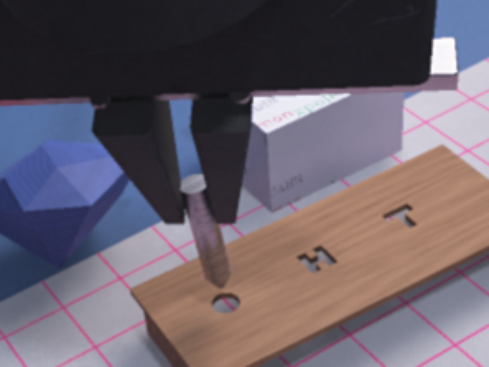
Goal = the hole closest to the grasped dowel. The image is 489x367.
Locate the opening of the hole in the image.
(225, 302)
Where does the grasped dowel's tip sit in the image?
(221, 284)
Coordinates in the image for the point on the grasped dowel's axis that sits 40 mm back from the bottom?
(194, 184)
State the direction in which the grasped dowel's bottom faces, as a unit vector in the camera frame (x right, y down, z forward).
[0.25, 0.74, 0.63]
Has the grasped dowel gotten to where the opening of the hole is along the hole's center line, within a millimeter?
No
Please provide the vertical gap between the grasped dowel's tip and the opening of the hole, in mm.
9 mm
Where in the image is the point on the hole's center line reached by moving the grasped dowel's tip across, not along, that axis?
(223, 281)
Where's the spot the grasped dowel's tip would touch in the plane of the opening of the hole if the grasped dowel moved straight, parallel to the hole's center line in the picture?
(223, 306)
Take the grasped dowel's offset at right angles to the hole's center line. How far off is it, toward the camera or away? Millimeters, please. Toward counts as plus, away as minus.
+1 mm
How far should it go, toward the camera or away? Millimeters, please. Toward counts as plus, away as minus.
-1 mm
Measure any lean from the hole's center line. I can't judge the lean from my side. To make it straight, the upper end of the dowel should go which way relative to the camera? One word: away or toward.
toward
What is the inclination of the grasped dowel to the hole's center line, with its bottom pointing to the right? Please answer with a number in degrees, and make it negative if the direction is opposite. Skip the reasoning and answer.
+6
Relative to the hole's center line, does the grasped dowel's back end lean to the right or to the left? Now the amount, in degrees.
Left, 6°
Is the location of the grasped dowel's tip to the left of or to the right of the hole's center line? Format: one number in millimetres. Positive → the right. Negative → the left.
-1
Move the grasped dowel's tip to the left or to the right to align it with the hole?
Right
